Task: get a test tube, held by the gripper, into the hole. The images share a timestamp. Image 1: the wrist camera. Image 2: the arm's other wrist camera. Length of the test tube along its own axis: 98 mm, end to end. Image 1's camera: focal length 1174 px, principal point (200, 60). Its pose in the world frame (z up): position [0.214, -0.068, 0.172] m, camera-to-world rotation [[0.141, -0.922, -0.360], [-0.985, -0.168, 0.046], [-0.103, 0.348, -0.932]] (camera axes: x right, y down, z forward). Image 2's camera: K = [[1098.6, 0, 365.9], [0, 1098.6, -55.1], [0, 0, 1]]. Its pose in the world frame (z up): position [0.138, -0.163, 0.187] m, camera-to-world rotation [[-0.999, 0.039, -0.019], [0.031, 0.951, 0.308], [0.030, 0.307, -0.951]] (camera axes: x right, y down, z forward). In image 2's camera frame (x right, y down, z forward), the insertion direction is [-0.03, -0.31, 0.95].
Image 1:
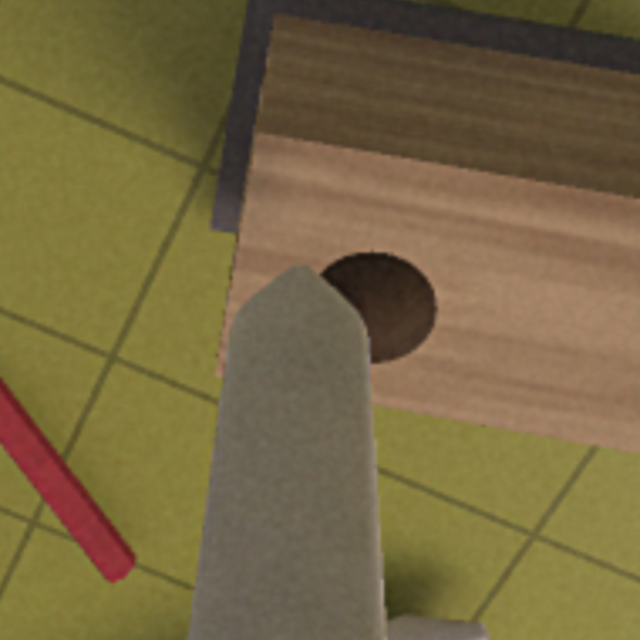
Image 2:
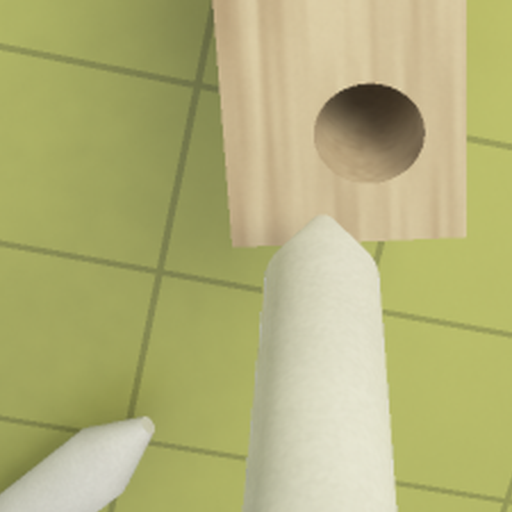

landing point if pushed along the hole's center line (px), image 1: (302, 244)
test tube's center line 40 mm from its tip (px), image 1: (291, 522)
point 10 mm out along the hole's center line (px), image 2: (371, 168)
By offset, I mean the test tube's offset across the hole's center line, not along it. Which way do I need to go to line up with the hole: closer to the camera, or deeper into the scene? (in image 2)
Closer to the camera.
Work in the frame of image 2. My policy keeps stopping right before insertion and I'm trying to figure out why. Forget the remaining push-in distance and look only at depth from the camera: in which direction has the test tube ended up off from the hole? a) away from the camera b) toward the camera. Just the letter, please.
a
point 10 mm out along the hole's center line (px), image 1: (374, 355)
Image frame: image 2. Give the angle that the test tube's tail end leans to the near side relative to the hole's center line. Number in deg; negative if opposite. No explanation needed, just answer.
+0.3
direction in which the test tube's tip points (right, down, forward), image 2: [-0.03, -0.30, 0.95]
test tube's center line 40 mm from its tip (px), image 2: (320, 431)
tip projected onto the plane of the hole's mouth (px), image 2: (322, 197)
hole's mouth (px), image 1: (371, 308)
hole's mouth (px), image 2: (369, 134)
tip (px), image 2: (322, 226)
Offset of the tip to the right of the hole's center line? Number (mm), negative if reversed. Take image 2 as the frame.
-7.0
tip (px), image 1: (300, 277)
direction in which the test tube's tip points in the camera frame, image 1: [0.10, -0.35, 0.93]
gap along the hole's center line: 7.7 mm
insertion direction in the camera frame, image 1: [0.10, -0.35, 0.93]
